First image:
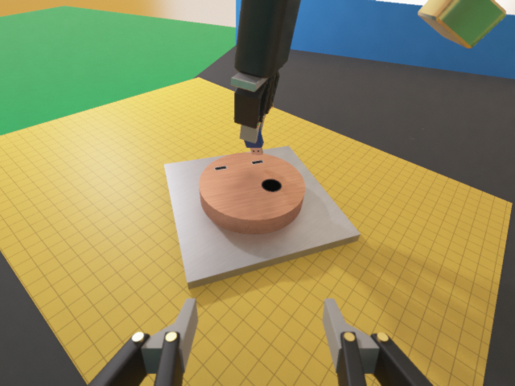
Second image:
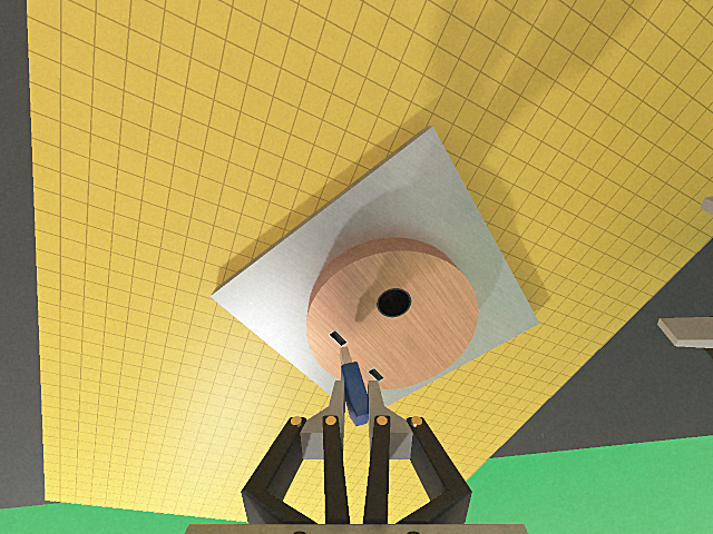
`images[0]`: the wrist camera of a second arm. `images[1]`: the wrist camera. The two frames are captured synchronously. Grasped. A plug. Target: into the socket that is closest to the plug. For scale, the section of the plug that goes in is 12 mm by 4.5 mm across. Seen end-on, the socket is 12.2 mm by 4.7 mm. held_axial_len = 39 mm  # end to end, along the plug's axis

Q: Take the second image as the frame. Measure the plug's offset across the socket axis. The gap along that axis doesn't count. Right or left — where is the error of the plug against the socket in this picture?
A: Right

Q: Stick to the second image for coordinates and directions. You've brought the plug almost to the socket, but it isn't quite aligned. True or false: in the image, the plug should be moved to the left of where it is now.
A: True

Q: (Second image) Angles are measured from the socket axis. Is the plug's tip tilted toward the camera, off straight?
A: Yes.

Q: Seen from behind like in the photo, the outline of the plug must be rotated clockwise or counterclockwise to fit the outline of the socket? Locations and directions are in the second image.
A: counterclockwise

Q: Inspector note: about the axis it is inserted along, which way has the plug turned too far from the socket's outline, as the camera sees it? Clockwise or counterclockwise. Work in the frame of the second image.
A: clockwise
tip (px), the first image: (257,153)
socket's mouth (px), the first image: (257,162)
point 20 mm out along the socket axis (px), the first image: (258,146)
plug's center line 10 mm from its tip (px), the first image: (255,146)
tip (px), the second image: (343,352)
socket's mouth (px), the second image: (338,338)
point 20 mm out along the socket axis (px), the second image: (339,362)
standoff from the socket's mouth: 13.0 mm
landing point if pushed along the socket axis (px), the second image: (342,337)
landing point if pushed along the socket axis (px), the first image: (257,163)
